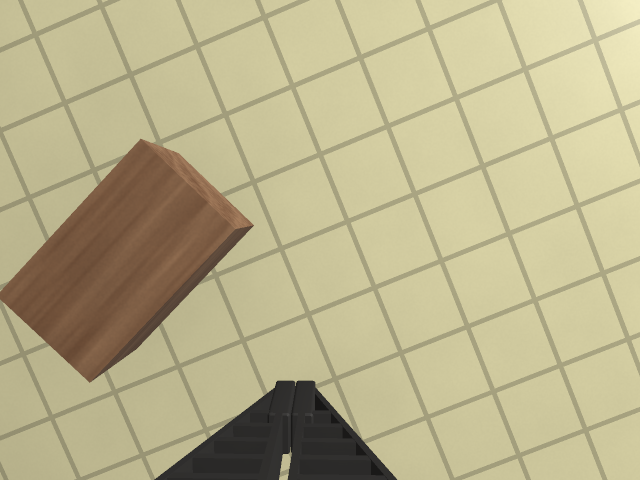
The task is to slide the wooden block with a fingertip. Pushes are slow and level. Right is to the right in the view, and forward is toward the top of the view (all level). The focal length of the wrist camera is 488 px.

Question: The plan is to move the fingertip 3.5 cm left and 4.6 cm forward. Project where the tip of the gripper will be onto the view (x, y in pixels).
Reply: (179, 248)

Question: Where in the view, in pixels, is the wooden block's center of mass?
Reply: (138, 256)

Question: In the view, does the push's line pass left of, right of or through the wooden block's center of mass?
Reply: Right of it

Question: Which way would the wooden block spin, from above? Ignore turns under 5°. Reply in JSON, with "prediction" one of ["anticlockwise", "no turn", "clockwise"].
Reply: {"prediction": "anticlockwise"}

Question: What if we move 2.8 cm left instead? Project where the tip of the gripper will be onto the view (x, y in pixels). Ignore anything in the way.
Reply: (205, 397)

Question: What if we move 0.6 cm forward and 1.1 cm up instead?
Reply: (293, 391)

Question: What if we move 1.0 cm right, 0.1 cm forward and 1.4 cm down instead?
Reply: (328, 379)
